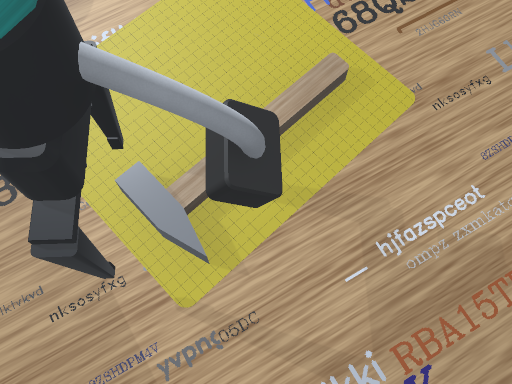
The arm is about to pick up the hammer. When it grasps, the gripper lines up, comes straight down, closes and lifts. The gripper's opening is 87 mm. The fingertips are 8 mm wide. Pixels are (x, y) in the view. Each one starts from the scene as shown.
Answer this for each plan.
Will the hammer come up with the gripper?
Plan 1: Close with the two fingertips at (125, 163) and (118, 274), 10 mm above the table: No.
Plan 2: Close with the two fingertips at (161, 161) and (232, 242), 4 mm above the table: Yes.
